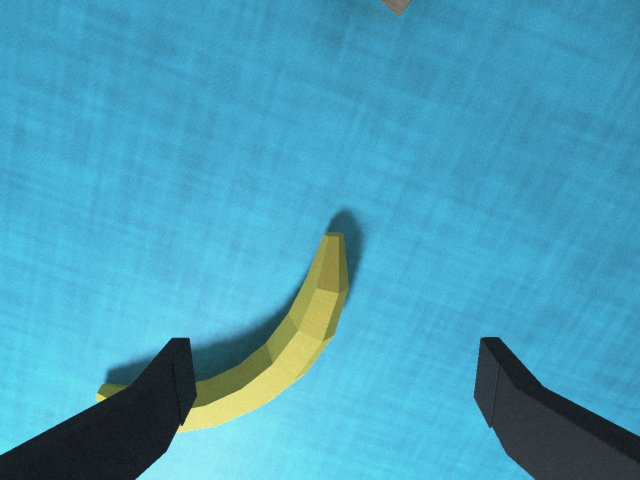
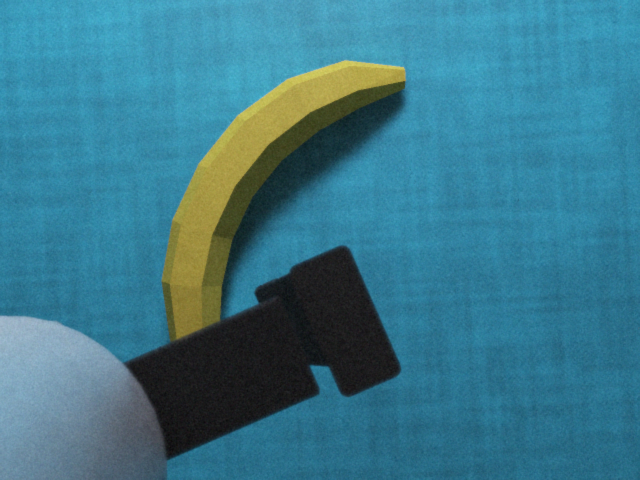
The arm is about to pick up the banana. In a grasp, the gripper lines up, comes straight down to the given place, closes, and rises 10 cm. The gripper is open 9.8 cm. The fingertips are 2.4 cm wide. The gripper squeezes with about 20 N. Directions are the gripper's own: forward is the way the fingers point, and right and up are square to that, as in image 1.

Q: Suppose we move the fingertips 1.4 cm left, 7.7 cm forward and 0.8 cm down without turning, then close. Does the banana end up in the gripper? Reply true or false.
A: true

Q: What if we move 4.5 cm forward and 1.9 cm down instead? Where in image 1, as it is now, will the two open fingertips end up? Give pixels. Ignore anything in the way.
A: (229, 344) and (437, 344)

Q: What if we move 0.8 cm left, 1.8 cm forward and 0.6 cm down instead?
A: (190, 352) and (439, 352)

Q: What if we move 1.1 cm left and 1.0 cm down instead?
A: (167, 390) and (443, 391)

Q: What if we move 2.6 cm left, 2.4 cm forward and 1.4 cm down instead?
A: (155, 360) and (389, 361)
